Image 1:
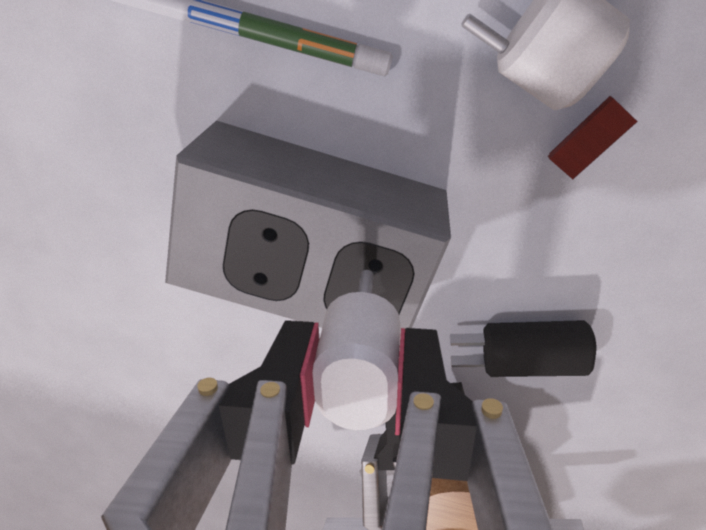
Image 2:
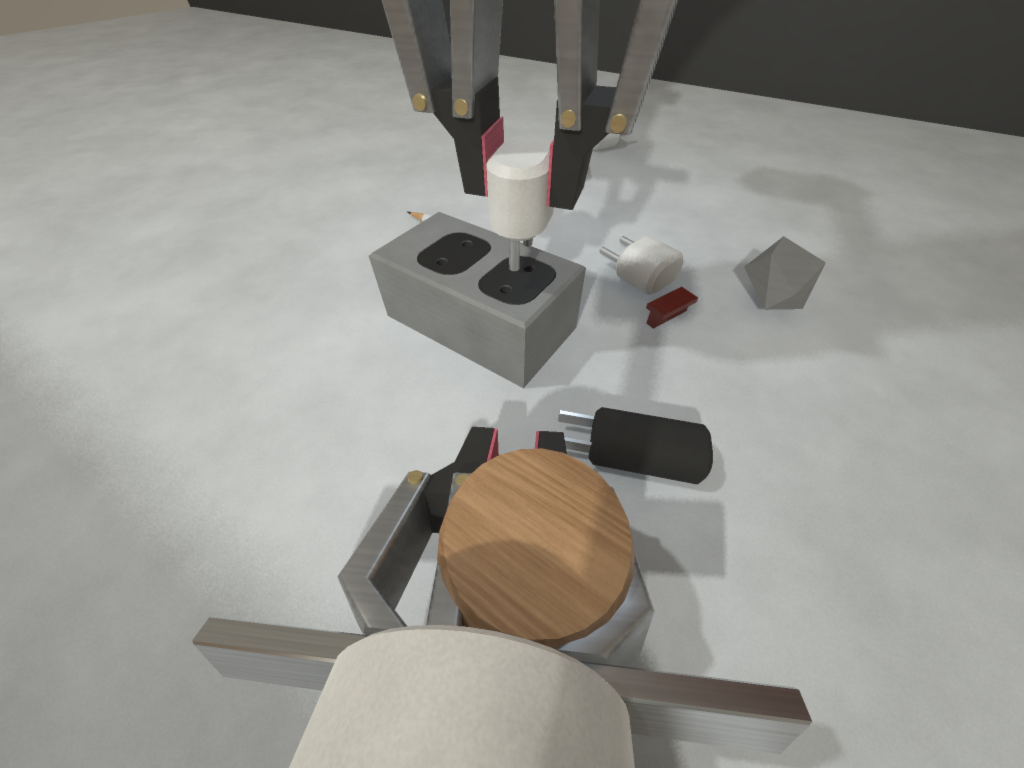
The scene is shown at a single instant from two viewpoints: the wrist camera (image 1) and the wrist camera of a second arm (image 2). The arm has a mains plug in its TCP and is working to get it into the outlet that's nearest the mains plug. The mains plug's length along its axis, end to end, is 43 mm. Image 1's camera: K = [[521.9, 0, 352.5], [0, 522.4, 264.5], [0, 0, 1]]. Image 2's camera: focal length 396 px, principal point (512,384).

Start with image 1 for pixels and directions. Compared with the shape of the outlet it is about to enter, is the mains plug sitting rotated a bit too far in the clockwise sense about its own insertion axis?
No

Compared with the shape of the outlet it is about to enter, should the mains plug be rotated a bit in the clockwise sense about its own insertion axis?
Yes

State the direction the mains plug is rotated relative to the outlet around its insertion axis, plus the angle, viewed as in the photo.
counterclockwise, 16°

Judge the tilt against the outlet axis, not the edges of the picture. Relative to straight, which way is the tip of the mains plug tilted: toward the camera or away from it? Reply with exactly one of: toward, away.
toward

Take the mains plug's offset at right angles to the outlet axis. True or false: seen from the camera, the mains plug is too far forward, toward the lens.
True

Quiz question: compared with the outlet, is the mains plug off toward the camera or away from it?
Toward it
